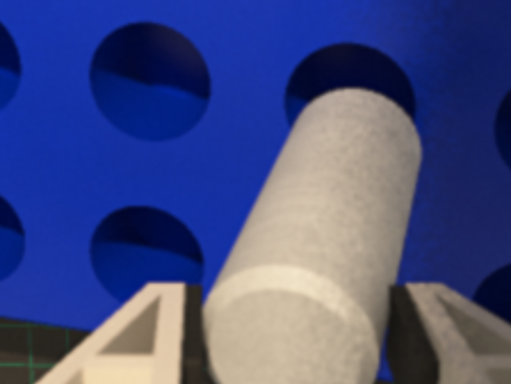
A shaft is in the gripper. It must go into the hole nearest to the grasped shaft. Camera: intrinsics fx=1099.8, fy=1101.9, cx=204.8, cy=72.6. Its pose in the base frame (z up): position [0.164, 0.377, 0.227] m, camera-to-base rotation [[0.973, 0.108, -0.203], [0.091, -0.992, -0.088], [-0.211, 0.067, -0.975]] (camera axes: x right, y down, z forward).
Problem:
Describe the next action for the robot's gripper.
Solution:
Move the shaft 2.9 mm to the left and 4.9 mm toward the viewer. Then guide it straight in.

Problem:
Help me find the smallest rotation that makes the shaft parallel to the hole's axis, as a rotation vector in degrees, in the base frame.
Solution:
[-1, 2, 0]

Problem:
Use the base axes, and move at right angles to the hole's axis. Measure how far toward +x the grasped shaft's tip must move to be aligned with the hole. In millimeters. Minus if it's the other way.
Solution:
-2.0

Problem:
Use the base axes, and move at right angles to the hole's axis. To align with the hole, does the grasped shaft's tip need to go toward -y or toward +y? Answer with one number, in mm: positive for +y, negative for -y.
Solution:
5.2

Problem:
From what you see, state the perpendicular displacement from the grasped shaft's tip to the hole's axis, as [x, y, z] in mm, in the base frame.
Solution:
[-2.0, 5.2, 1.4]
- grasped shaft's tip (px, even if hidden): (356, 145)
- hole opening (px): (349, 105)
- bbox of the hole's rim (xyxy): [284, 42, 415, 166]
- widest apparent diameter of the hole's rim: 133 px
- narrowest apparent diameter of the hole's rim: 122 px
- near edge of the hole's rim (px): (366, 45)
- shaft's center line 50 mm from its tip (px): (299, 309)
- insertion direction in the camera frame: [0.23, -0.32, 0.92]
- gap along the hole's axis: 3.6 mm
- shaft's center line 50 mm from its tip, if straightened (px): (313, 306)
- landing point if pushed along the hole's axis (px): (358, 137)
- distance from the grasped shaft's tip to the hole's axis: 5.7 mm
